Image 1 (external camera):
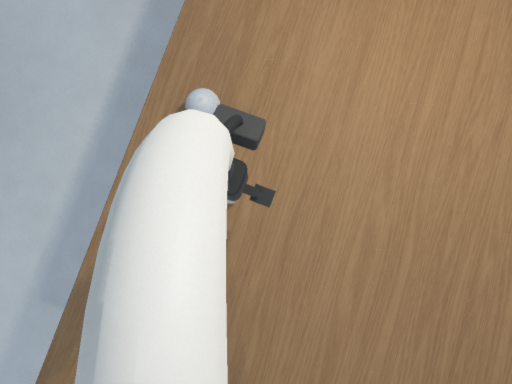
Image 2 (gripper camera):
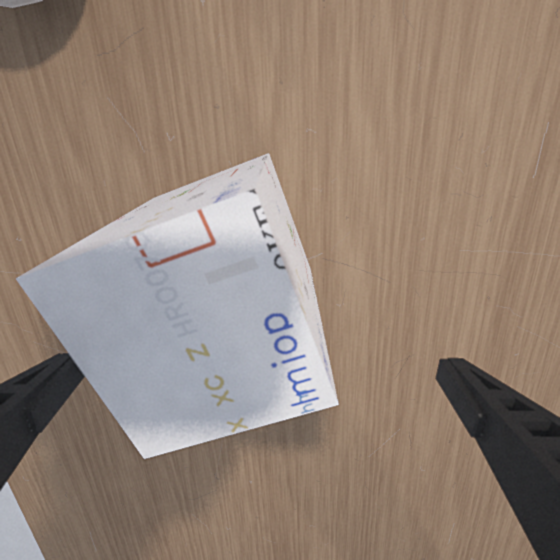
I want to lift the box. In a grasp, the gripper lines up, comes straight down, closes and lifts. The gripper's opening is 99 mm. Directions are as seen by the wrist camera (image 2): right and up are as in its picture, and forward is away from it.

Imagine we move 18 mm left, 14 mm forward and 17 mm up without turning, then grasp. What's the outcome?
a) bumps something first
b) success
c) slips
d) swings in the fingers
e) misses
b

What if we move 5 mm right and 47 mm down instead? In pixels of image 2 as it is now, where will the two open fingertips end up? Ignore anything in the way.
(102, 530) and (454, 534)

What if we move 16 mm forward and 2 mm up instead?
(112, 345) and (415, 348)

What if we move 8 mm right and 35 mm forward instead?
(155, 341) and (416, 344)

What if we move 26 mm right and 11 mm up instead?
(179, 324) and (530, 328)

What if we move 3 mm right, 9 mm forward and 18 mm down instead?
(110, 416) and (433, 419)

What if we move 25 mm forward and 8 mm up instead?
(123, 325) and (405, 328)

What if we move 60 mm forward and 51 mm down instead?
(157, 446) and (378, 448)
